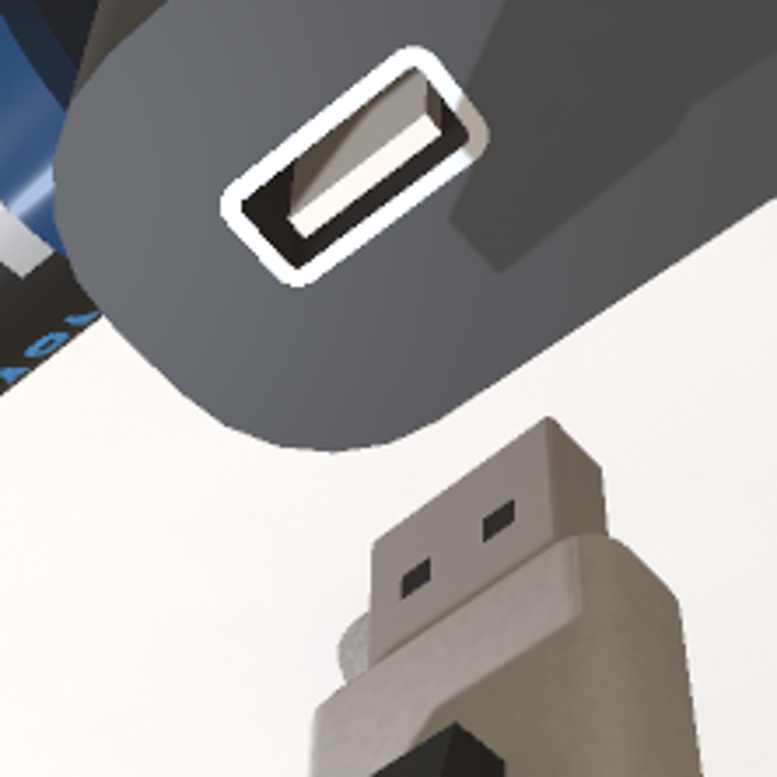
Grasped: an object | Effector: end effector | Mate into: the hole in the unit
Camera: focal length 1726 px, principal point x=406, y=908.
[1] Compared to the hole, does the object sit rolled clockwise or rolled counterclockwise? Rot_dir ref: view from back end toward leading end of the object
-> counterclockwise
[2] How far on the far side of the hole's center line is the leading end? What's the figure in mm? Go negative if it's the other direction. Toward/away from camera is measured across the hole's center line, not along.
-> +9.0
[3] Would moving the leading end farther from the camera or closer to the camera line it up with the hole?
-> closer
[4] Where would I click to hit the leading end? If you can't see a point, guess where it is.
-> x=484, y=505
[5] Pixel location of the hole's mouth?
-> x=352, y=172
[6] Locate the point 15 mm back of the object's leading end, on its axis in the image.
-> x=489, y=708
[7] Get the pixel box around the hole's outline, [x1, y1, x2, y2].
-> [234, 61, 474, 272]
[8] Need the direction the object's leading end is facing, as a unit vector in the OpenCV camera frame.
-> [0.01, -0.77, 0.64]
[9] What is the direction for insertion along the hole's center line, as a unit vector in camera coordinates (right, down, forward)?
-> [0.01, -0.77, 0.64]
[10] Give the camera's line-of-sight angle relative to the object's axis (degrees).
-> 37 degrees
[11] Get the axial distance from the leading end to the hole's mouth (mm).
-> 16.8 mm
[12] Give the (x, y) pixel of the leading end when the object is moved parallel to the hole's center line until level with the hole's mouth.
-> x=479, y=325
